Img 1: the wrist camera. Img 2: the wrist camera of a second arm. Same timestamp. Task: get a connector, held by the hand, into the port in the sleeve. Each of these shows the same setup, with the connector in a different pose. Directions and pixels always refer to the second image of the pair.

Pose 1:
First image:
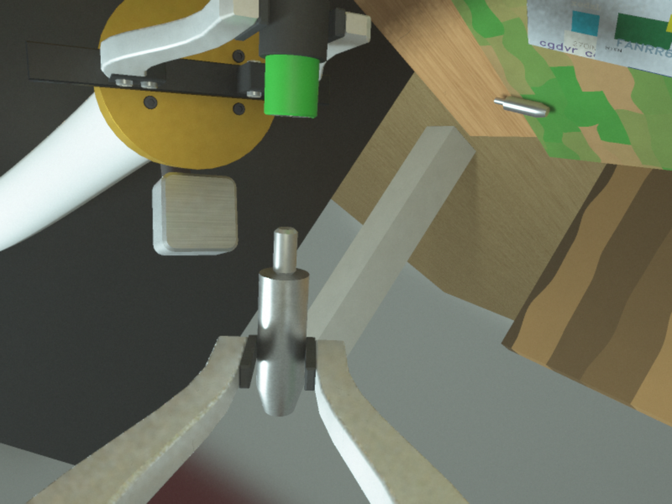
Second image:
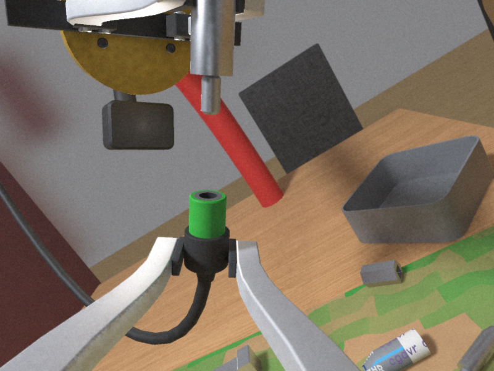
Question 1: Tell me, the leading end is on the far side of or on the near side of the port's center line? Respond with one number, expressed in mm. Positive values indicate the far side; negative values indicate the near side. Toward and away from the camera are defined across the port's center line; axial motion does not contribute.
0.0
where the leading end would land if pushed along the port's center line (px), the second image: [208, 195]

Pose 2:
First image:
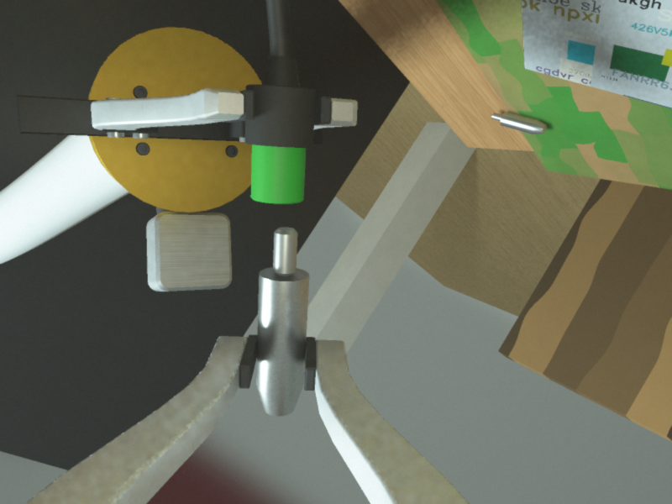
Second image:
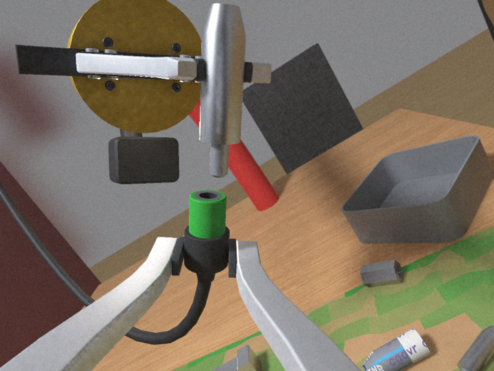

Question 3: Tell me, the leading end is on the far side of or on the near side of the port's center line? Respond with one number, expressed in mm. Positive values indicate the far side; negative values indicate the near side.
-2.0
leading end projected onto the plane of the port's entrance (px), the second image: [217, 198]

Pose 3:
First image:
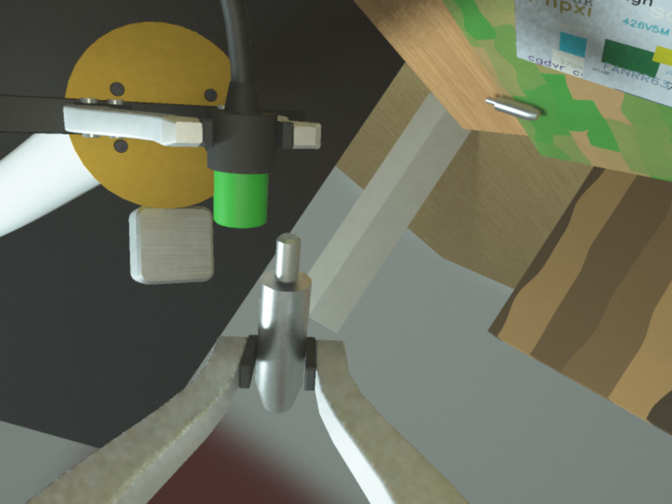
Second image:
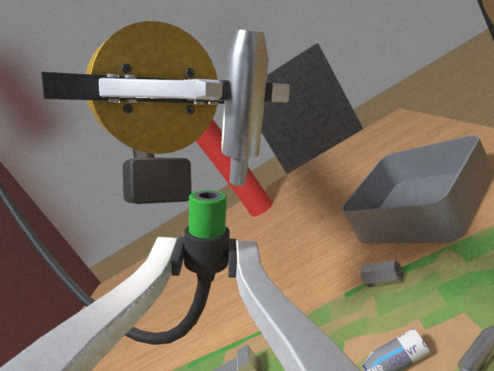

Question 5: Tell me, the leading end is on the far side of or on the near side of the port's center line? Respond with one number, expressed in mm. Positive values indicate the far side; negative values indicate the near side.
6.5
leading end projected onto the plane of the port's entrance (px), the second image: [237, 190]

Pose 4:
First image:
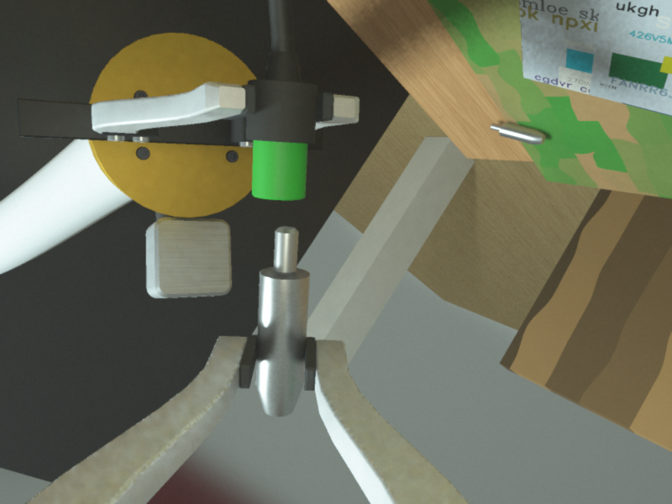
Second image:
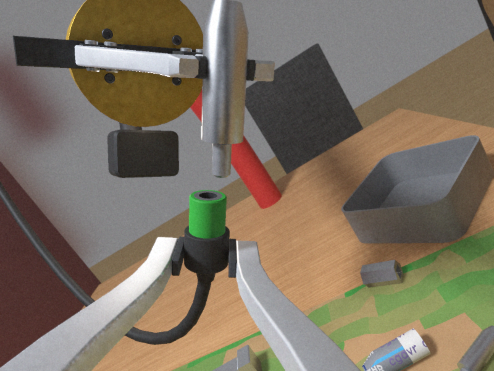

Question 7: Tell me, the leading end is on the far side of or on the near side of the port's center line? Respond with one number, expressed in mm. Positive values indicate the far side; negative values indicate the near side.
-4.2
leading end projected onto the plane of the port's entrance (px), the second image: [220, 200]

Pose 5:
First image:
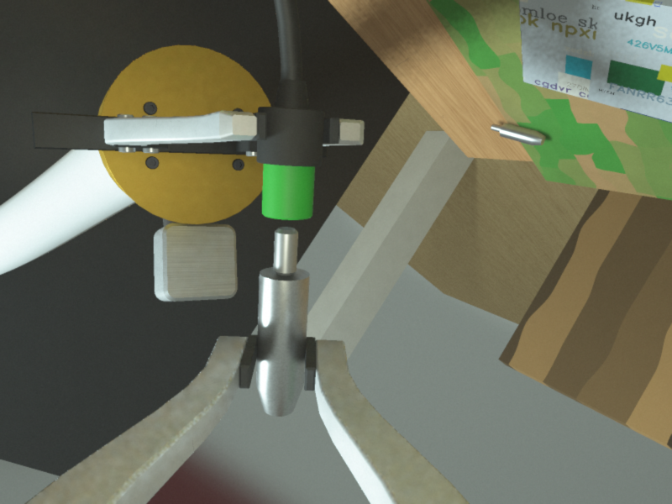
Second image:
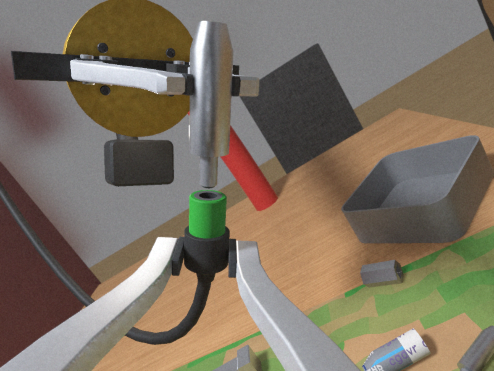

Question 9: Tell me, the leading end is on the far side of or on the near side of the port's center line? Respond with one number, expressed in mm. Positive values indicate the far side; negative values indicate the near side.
0.1
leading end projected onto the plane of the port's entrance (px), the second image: [208, 195]

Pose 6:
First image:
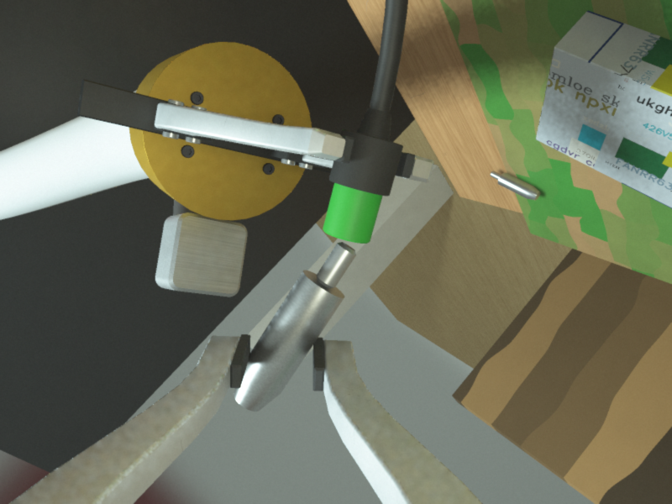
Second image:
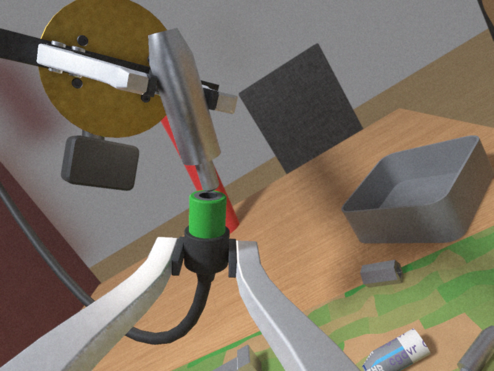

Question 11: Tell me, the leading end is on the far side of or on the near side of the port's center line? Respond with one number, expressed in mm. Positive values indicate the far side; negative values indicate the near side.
0.6
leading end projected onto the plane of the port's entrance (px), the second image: [211, 195]
